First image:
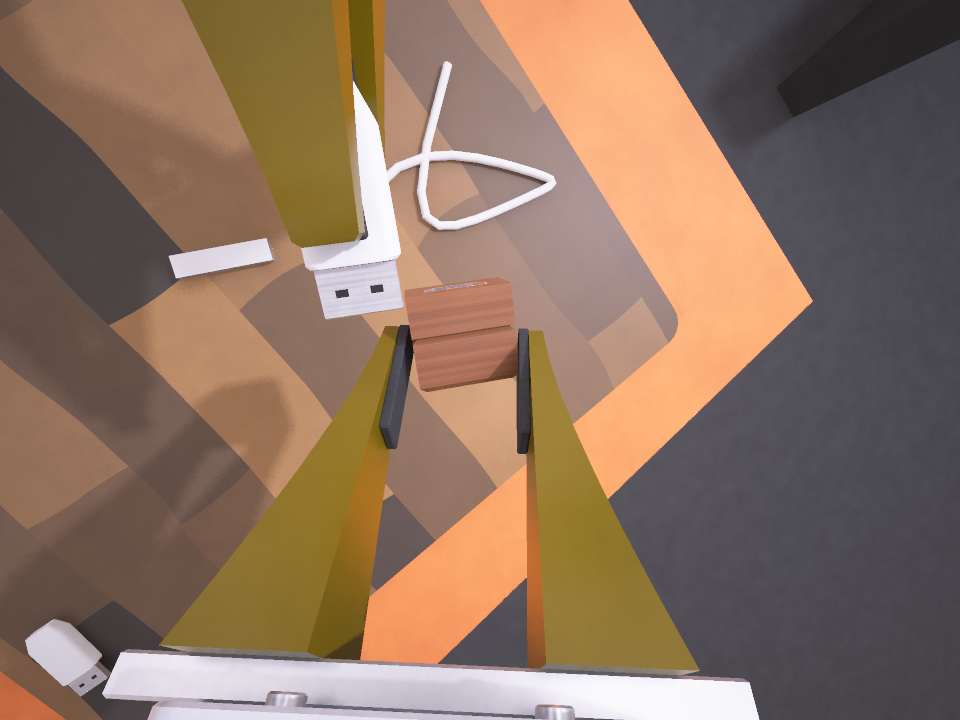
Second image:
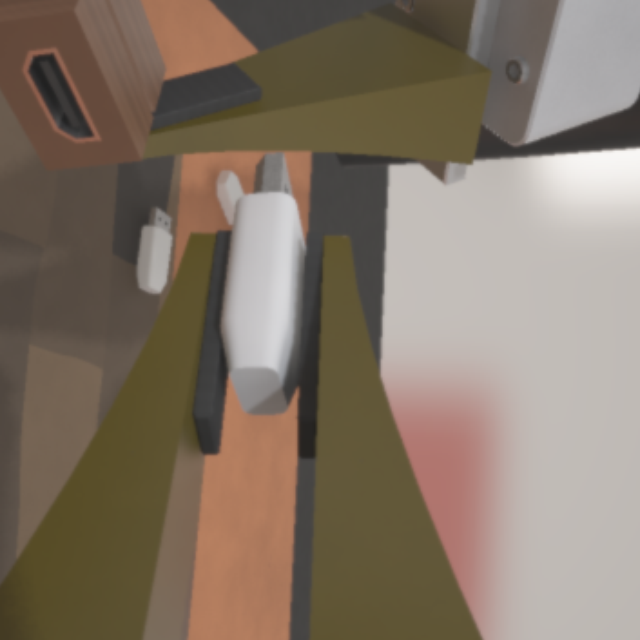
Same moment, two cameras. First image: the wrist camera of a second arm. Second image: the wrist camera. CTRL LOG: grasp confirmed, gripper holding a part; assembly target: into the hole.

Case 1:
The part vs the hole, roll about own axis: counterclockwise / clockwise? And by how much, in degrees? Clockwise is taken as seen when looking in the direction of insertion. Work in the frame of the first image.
3° clockwise
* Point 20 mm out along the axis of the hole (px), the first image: [443, 201]
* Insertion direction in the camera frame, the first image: [0.12, 0.95, 0.30]
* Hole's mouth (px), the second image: [59, 98]
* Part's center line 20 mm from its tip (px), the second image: [268, 289]
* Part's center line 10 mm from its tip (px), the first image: [354, 257]

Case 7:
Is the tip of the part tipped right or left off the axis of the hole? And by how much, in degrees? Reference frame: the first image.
1° right

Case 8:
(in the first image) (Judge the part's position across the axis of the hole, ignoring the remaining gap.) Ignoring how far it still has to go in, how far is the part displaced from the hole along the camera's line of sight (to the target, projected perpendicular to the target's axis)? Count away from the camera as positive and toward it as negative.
-27.5 mm

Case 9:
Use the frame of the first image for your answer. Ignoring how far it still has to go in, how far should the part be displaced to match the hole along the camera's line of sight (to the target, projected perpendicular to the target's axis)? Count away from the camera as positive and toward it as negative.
+27.5 mm
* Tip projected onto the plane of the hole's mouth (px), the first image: [367, 316]
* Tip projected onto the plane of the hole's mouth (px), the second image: [276, 183]
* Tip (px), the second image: [276, 187]
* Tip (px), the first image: [366, 312]
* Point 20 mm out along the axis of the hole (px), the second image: [21, 199]
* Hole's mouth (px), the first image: [454, 286]
